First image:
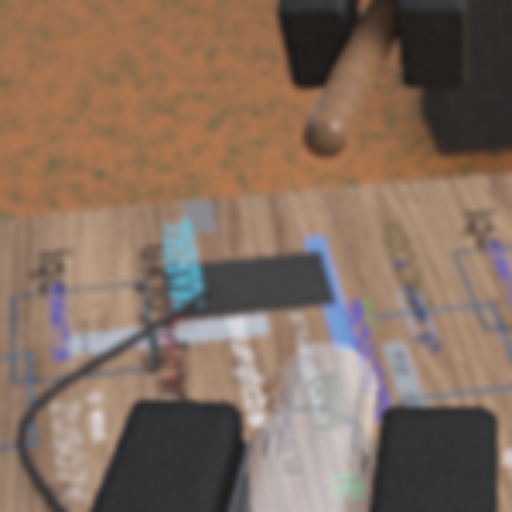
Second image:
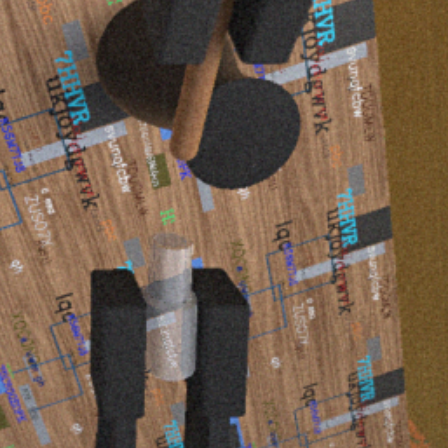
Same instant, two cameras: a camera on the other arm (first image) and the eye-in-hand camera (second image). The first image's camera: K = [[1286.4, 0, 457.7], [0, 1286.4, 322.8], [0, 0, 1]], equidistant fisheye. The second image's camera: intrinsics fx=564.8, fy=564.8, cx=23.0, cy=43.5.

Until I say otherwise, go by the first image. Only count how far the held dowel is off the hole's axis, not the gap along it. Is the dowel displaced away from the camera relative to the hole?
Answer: No
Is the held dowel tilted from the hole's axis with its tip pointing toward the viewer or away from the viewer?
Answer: Away
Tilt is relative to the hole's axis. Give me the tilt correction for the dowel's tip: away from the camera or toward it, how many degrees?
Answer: Toward the camera, 11°
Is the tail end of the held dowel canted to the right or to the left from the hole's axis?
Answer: Right
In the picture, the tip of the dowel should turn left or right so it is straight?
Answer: right
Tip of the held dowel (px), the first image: [319, 147]
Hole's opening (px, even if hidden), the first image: [328, 383]
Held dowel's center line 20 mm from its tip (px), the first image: [359, 65]
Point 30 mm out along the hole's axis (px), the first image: [355, 249]
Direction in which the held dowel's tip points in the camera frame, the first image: [-0.16, 0.63, -0.76]
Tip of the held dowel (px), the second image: [180, 159]
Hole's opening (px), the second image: [170, 240]
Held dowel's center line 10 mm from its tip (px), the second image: [191, 112]
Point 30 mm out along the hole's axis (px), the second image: [173, 113]
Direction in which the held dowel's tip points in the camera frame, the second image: [-0.14, 0.95, 0.26]
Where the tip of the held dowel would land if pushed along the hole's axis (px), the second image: [176, 275]
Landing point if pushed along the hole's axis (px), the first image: [289, 244]
